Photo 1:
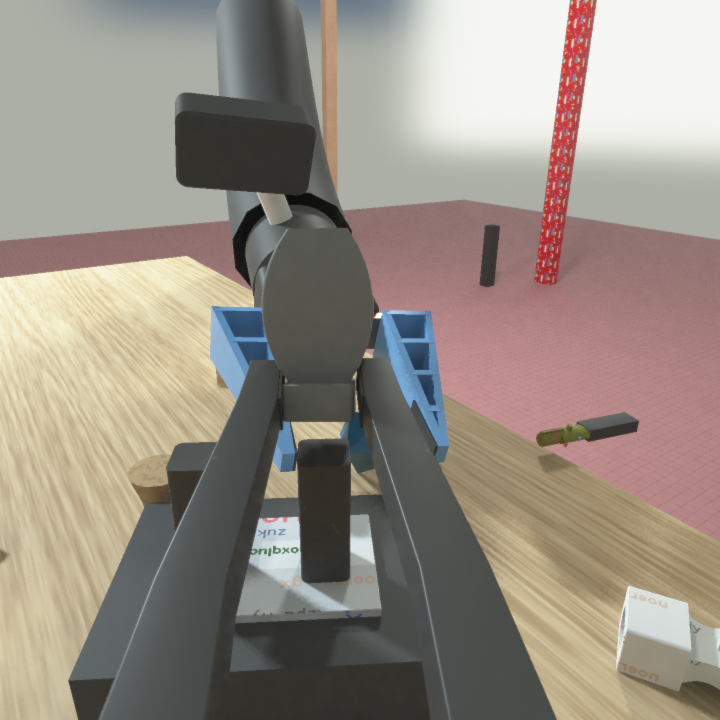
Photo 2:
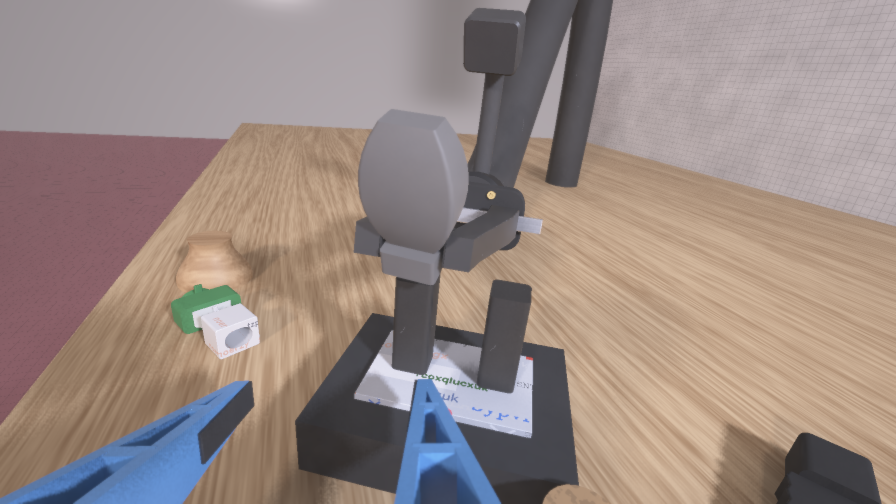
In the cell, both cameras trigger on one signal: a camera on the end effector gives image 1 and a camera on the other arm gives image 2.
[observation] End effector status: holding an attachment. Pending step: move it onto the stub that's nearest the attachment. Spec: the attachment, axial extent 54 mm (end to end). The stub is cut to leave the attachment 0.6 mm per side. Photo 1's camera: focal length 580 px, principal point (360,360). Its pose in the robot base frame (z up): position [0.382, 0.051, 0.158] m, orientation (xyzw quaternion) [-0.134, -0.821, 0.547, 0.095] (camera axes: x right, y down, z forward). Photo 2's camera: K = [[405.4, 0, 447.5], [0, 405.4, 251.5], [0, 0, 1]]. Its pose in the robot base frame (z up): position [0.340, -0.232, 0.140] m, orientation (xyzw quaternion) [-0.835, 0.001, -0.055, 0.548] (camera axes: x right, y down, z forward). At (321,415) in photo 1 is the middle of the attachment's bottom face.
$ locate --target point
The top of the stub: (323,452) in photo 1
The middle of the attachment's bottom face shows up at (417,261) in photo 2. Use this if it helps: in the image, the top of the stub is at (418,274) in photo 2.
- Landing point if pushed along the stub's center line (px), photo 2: (415,282)
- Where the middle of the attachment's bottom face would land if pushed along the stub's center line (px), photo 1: (321,440)
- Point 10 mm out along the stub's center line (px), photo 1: (323,421)
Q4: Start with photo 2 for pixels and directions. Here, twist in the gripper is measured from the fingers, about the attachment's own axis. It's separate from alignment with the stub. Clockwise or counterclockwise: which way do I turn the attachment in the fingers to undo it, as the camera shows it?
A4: counterclockwise
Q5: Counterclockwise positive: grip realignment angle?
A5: +6°
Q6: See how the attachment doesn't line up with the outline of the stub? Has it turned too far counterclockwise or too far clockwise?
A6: clockwise
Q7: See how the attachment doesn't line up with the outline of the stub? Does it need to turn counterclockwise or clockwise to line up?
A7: counterclockwise
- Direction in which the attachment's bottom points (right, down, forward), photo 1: [0.01, 1.00, 0.08]
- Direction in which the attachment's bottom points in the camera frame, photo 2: [-0.02, 0.76, 0.65]
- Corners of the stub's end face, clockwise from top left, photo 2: (405,263), (441,269), (433,286), (394,279)
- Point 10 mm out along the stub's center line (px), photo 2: (420,251)
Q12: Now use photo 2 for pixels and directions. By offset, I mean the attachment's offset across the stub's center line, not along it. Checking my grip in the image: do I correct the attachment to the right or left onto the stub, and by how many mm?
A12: Right, 1 mm
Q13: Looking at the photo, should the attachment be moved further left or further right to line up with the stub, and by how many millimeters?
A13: Further right, 1 mm
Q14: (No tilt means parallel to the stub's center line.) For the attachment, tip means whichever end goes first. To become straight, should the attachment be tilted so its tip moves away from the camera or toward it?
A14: It should be tilted so its tip moves toward the camera.
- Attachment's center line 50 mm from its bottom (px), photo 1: (318,244)
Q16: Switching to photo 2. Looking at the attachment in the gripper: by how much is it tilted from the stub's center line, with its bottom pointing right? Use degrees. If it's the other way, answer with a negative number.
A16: 4
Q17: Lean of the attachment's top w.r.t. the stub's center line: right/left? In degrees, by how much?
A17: Left, 4 degrees
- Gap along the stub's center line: 8 mm
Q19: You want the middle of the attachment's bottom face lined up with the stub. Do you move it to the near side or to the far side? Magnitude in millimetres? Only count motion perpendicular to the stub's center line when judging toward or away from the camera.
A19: Far side, 6 mm
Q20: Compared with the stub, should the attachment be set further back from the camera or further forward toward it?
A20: Further back
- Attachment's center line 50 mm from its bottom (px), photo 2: (412,132)
